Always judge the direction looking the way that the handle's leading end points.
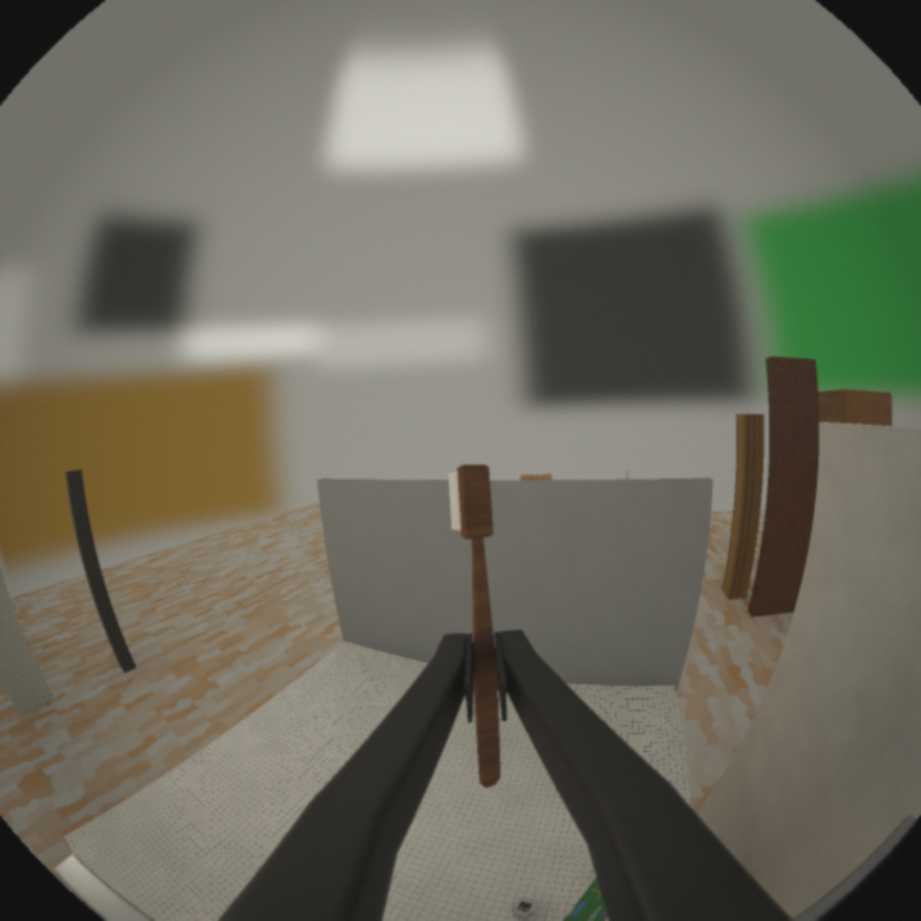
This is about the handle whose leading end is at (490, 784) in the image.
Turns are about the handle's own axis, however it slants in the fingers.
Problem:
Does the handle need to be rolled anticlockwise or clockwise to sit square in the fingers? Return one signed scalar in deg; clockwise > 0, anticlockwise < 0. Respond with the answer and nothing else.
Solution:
30

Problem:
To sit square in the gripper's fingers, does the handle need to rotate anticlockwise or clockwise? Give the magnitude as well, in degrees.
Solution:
clockwise, 30°
